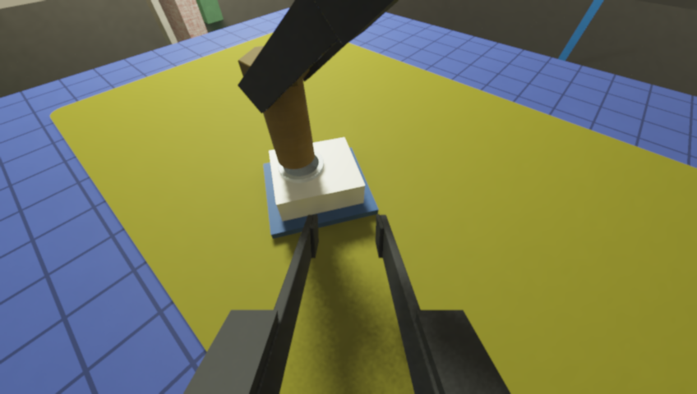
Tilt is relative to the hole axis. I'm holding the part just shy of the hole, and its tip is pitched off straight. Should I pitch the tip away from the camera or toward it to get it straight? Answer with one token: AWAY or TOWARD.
AWAY
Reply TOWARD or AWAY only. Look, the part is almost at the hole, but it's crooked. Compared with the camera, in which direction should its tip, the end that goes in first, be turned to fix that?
AWAY
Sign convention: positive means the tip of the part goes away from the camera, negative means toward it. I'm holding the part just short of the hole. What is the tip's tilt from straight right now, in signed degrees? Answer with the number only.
-2
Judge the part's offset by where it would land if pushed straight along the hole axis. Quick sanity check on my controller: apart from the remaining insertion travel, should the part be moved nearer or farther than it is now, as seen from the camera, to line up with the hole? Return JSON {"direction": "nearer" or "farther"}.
{"direction": "farther"}
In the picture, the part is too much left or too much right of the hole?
Too much left
